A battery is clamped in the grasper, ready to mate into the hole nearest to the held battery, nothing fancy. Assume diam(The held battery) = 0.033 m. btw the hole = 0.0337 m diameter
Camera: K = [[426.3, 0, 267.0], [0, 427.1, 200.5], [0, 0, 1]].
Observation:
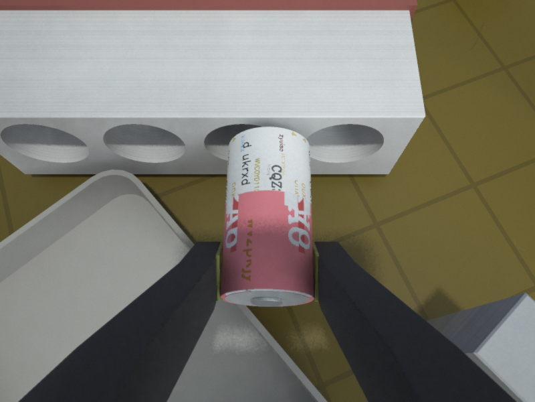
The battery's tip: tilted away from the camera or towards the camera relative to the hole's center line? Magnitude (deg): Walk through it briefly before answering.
If it were straight, the battery would be seen about 62° from end-on
It's seen about 60° from end-on
Its back end leans 62 - 60 = 2° towards the camera, so its tip points away from the camera
Final answer: 2° away

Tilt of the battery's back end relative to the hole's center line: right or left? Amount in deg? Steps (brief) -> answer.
Tip at (269, 148)
50 mm back along its center line: (267, 268)
If it were straight, that would be at (269, 269)
The difference has a component of 2.1 px left
At about 2.75 px/mm, that's 2.1 / 2.75 = 0.8 mm
Its back end leans asin(0.8 / 50) = 1° that way, so its tip points right
Final answer: 1° left

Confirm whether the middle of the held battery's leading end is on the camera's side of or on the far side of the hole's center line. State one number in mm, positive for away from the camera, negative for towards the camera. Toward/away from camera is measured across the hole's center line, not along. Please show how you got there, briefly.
Tip at (269, 148), hole at (244, 145)
Gap along the axis ≈ 4.4 mm
Pushed straight in, it lands at (269, 138)
Its miss has a component of 6.5 px towards the camera
Scale that way ≈ 1.17 px/mm
Offset = 6.5 / 1.17 = 5.6 mm
Final answer: -5.6
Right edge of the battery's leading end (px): (309, 149)
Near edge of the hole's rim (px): (243, 124)
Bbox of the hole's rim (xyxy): [204, 124, 283, 162]
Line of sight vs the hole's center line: 62°
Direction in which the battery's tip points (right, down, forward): [0.01, -0.92, 0.39]
